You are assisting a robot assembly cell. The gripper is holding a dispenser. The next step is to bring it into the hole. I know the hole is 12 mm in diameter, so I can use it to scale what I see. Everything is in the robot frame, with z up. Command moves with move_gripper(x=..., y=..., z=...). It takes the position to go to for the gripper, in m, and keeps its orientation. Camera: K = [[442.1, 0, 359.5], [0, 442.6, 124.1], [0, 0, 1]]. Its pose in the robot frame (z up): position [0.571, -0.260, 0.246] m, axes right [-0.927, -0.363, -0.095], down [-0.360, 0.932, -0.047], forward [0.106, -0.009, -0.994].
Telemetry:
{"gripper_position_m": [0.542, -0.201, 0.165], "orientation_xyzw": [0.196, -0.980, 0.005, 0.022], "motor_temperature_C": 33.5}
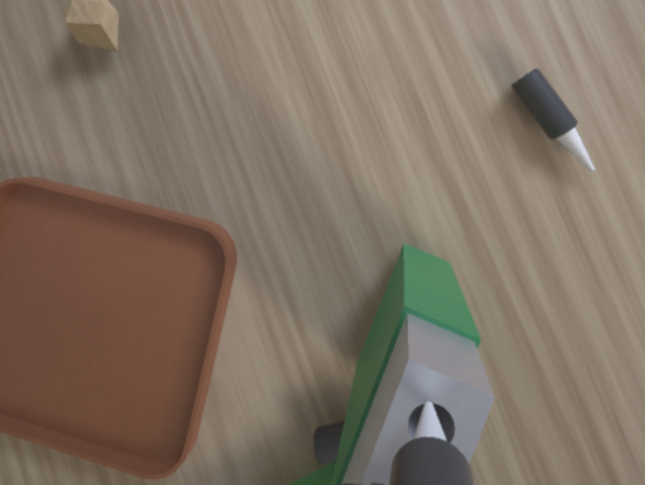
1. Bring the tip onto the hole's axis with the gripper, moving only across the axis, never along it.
move_gripper(x=0.539, y=-0.196, z=0.165)
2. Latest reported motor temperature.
33.5 C
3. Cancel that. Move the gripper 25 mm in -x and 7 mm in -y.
move_gripper(x=0.517, y=-0.208, z=0.165)
